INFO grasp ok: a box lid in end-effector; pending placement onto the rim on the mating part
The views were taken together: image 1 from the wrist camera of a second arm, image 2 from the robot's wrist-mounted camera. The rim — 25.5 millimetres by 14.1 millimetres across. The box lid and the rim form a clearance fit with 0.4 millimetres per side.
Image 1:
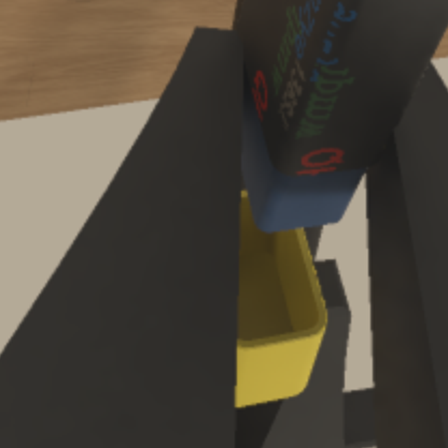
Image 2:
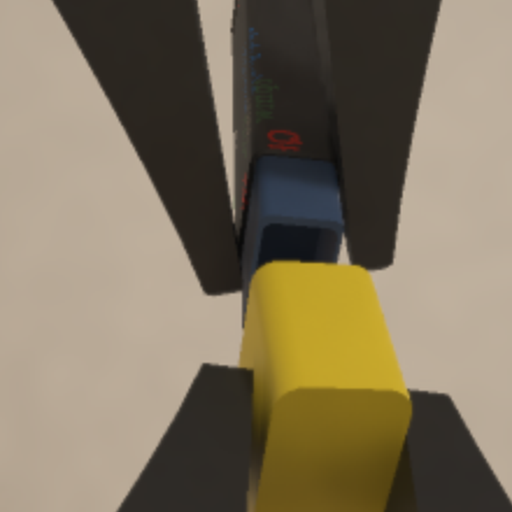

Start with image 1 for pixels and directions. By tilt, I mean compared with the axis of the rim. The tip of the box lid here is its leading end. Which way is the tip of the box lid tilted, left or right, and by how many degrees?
Left, 5 degrees
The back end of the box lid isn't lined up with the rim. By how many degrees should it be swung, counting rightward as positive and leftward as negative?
-5°
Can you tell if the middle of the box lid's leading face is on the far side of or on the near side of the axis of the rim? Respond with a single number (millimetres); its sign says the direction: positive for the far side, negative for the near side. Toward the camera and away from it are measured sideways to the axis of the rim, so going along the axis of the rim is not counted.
-6.3
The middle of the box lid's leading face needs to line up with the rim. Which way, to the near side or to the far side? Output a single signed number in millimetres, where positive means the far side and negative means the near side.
6.3
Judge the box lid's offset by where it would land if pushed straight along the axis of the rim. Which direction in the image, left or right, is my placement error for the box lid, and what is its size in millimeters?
Right, 3.0 mm
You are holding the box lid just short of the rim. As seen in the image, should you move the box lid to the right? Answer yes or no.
No
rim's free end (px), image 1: (282, 154)
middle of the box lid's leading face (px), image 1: (260, 263)
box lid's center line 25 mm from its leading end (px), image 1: (249, 322)
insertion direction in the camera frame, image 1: [0.17, -0.59, -0.79]
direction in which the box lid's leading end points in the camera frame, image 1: [0.09, -0.61, -0.79]
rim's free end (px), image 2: (291, 280)
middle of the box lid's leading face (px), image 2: (300, 343)
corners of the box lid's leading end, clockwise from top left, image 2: (253, 258), (377, 264), (342, 418), (230, 415)
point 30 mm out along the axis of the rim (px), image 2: (300, 402)
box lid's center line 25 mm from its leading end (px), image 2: (325, 460)
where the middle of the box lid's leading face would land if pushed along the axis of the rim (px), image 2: (292, 246)
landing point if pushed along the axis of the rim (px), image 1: (288, 194)
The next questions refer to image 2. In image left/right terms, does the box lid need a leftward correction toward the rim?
Yes
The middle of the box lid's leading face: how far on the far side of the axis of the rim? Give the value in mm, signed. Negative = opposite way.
-7.0
